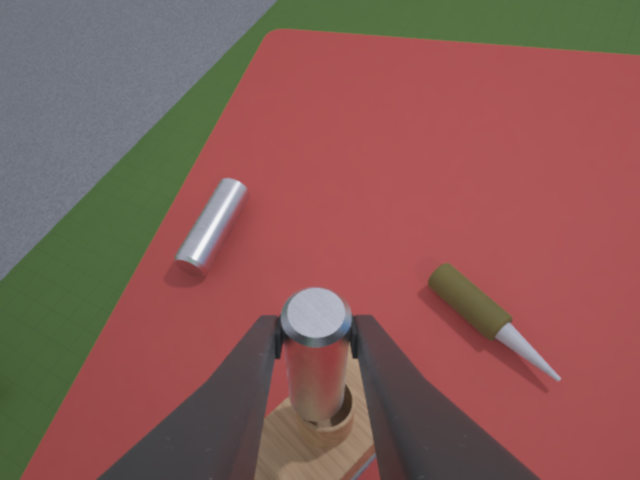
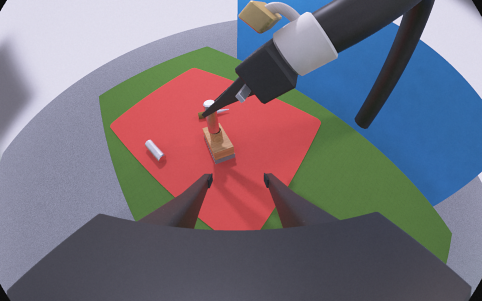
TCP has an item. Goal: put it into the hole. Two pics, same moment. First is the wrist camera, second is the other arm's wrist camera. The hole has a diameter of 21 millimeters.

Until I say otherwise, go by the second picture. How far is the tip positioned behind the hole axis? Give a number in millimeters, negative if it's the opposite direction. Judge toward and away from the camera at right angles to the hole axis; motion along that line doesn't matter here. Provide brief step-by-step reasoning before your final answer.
The second picture: tip at [214, 130], hole at [215, 130]
The first picture: tip at [316, 396], hole at [325, 400]
Let g be the gap along the axis, d the offset away from the second picture's camera, and s the offset to the right in the second picture
s ≈ -2.6 mm
In the second picture it looks -0.3 mm out along the axis: 0.77 g + 0.64 d = -0.3
In the first picture it looks -3.4 mm across the axis (right is positive): 0.82 d + 0.57 s = -3.4
Solving: g = 1.6 mm, d = -2.3 mm
So: -2.3
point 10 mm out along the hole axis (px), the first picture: [325, 389]
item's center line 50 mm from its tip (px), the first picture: [316, 331]
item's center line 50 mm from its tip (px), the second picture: [210, 108]
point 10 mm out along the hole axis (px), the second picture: [214, 126]
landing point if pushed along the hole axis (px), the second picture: [214, 131]
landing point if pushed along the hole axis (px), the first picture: [316, 398]

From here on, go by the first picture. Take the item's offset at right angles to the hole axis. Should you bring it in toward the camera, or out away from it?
In toward the camera

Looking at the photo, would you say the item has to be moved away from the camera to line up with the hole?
No
